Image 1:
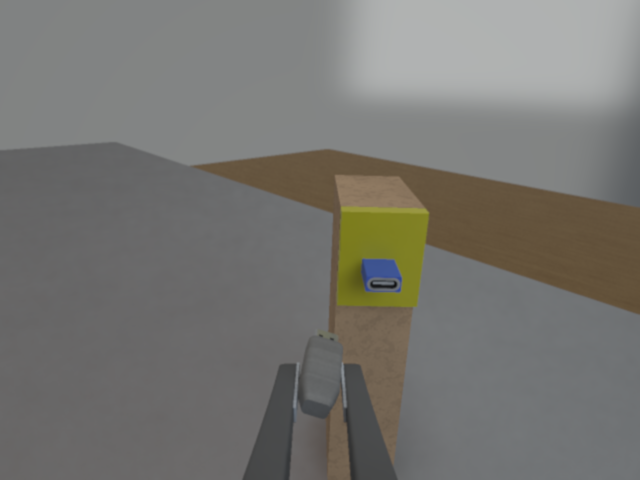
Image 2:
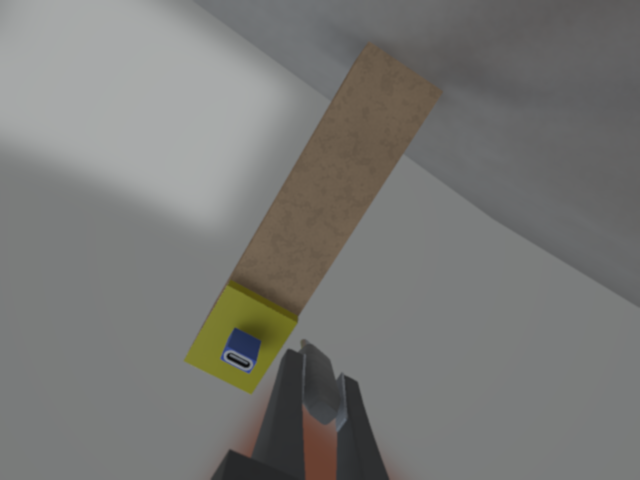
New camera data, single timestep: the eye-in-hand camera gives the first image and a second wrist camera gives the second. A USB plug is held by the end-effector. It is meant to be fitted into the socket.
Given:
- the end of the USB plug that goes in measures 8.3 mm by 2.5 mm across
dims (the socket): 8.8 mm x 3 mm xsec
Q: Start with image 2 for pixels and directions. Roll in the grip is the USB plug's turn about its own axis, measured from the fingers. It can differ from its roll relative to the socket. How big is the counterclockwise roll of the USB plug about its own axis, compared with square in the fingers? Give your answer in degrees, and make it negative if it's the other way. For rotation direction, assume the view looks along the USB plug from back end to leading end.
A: -17
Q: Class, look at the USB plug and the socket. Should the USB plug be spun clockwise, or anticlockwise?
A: anticlockwise
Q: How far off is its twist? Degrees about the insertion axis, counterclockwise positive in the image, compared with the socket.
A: -15
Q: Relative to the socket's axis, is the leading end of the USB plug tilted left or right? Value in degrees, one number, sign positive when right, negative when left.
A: -7
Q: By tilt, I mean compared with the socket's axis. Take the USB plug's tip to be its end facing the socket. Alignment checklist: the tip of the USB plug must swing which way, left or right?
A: right
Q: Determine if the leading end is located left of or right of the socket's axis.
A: right
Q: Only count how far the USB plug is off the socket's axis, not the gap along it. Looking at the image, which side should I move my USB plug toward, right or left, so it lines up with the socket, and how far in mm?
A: Left, 23 mm
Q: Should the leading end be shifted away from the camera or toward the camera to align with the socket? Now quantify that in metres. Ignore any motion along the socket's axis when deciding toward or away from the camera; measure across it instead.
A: away, 0.010 m
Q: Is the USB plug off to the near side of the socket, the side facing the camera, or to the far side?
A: near
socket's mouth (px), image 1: (383, 284)
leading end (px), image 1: (326, 334)
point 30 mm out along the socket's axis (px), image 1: (401, 339)
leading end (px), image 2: (310, 347)
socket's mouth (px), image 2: (238, 360)
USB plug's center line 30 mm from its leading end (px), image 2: (322, 408)
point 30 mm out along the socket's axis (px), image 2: (219, 422)
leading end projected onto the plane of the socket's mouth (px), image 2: (310, 344)
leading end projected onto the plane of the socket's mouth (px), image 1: (326, 330)
